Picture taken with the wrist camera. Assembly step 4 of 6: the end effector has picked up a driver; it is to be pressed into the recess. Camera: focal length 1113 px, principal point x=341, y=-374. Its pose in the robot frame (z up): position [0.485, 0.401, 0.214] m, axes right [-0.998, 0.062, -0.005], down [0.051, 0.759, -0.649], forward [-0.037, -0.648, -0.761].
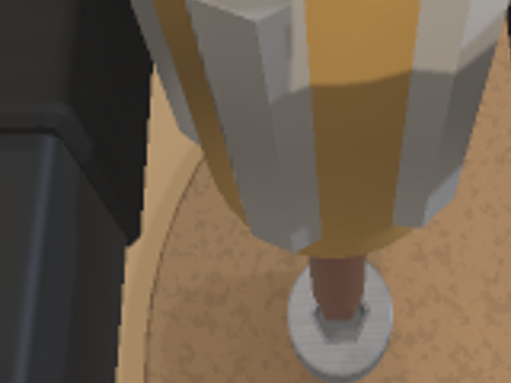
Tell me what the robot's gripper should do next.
It's lined up and straight, so slide it straight in.
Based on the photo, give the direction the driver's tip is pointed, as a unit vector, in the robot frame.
[0.00, 0.00, -1.00]
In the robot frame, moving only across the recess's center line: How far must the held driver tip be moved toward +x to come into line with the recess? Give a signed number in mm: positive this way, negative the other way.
0
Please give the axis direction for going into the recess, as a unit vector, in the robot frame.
[0.00, 0.00, -1.00]
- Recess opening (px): x=339, y=311
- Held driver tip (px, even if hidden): x=338, y=295
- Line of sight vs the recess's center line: 8.8°
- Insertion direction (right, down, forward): [0.01, 0.65, 0.76]
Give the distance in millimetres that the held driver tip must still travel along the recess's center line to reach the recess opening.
Hard to tell when looking along the axis: roughly 5 to 26 mm. A look from the side would help.
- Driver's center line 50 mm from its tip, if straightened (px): x=335, y=210
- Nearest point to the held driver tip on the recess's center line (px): x=339, y=295
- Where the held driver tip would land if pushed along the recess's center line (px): x=339, y=311
